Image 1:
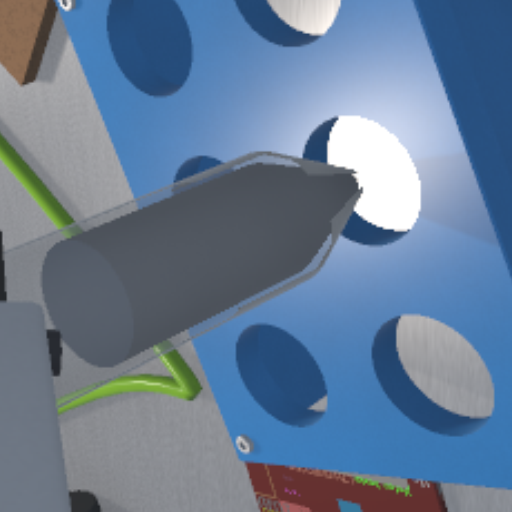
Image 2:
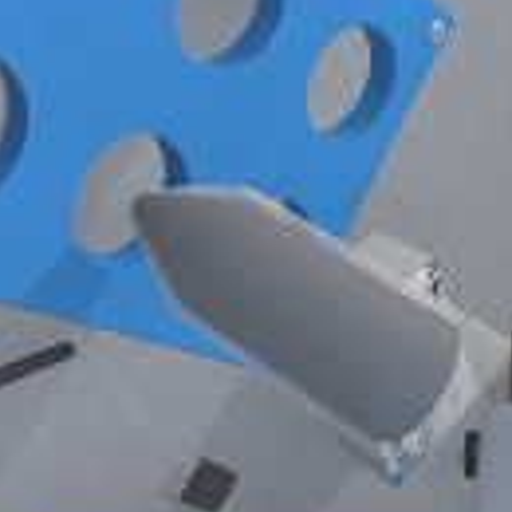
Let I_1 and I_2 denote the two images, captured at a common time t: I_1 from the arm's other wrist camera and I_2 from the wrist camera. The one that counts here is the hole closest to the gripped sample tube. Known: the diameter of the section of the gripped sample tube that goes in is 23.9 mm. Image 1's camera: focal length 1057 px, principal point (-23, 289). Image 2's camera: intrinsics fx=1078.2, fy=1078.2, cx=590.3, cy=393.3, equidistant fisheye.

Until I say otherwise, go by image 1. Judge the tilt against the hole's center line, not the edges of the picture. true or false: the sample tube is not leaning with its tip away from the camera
false
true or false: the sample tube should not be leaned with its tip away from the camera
true
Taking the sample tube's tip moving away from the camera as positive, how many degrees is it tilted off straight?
4°
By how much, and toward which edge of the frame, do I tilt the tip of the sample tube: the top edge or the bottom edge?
3° toward the top edge
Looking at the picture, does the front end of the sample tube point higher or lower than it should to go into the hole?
lower
